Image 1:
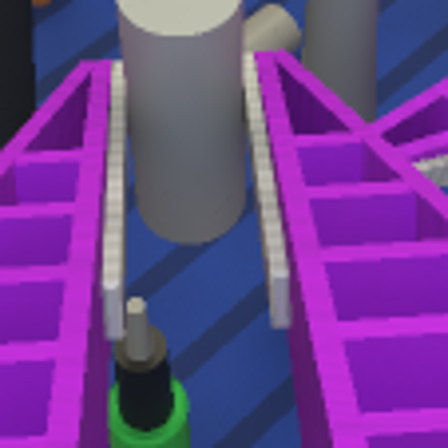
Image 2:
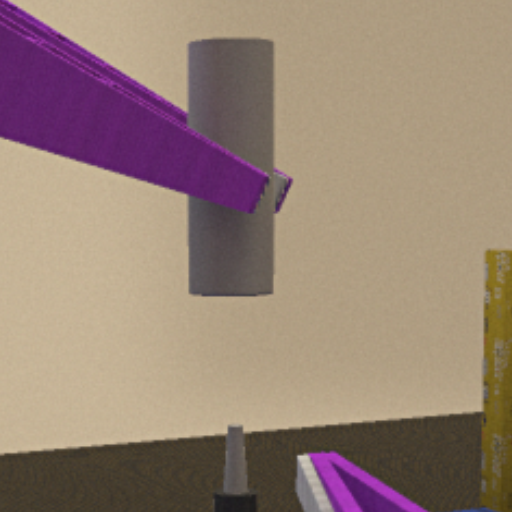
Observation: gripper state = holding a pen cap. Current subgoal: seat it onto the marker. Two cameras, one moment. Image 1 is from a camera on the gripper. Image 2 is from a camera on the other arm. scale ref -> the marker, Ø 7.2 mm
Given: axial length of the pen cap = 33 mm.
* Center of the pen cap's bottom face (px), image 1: [191, 198]
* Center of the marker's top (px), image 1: [135, 305]
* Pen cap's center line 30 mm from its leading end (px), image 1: [180, 12]
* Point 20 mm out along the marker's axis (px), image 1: [124, 207]
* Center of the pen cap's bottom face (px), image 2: [231, 293]
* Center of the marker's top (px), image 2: [235, 425]
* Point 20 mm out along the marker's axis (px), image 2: [235, 286]
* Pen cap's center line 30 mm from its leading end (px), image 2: [230, 69]
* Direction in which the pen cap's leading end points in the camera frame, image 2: [0.01, 1.00, 0.09]
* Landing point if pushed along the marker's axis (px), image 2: [231, 434]
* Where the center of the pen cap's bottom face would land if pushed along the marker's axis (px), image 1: [196, 293]
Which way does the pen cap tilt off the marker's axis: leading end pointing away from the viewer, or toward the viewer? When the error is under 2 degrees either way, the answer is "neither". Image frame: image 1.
neither
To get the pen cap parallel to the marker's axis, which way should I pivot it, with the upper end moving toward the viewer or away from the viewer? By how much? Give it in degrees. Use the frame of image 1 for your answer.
0 degrees
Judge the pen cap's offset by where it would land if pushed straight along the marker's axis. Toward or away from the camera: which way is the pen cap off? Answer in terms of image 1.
Away from the camera
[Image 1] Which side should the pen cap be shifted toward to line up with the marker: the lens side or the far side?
the lens side
